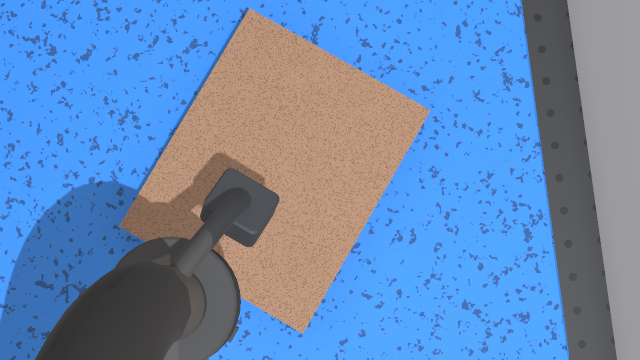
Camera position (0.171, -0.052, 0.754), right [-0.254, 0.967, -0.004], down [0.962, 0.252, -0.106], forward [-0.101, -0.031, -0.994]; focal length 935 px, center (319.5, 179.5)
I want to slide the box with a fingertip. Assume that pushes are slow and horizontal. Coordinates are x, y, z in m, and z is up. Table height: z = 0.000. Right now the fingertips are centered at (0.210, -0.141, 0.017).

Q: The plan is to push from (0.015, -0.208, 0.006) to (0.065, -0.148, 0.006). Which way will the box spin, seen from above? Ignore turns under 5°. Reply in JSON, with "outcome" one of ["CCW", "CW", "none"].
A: {"outcome": "none"}
